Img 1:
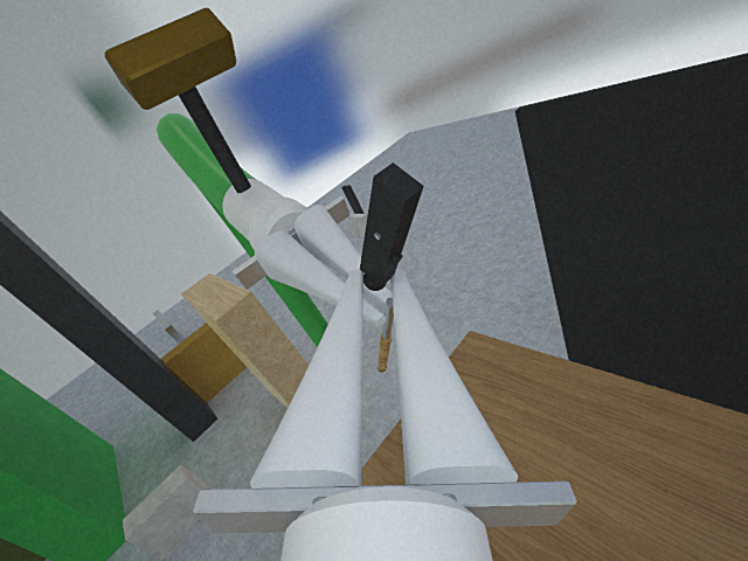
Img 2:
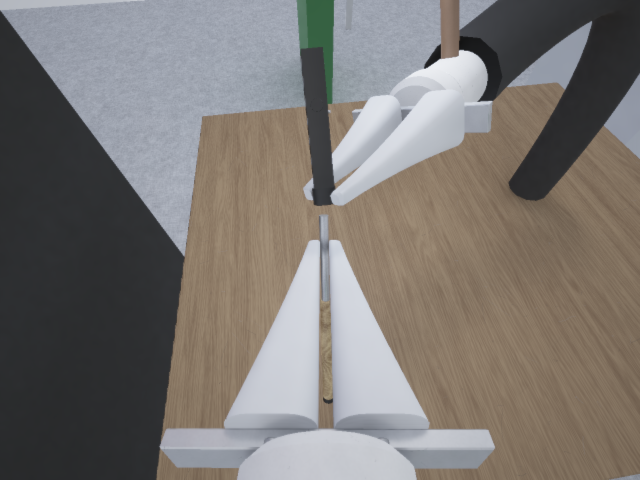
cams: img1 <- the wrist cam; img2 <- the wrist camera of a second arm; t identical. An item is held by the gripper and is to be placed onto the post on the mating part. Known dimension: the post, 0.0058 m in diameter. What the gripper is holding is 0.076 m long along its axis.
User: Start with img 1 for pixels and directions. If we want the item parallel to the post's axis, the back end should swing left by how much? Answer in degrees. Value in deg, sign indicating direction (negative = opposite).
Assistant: 5
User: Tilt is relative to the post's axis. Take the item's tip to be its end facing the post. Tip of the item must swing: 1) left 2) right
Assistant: 2
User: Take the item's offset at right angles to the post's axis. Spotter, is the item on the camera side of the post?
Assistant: No
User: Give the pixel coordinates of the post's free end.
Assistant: (391, 301)
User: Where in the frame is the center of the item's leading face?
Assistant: (374, 280)
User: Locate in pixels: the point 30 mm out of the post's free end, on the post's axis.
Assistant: (394, 276)
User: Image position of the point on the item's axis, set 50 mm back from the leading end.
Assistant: (388, 225)
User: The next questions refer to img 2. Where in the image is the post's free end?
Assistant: (323, 215)
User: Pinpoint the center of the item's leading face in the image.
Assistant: (325, 203)
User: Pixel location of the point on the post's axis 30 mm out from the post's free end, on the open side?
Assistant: (322, 165)
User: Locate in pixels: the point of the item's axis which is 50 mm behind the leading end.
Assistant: (316, 109)
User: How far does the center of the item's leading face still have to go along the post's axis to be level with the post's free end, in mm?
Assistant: 9.7 mm
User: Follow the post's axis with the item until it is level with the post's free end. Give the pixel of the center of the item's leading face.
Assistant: (325, 220)
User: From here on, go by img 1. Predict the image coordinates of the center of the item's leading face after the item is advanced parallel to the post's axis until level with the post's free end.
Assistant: (374, 288)
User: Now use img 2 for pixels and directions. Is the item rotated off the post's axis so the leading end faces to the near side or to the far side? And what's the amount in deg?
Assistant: Near side, 4°
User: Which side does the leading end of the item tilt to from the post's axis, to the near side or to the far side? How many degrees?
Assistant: Near side, 4°
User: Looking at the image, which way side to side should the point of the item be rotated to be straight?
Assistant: Left
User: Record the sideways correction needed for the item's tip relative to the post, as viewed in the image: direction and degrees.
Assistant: Left, 4°
